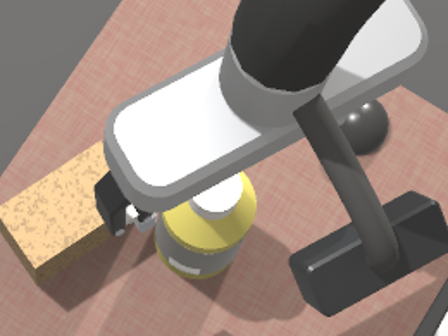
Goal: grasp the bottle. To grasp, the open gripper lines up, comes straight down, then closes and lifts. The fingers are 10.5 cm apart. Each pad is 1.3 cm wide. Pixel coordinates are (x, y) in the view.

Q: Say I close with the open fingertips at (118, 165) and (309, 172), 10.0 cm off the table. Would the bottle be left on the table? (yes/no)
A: yes
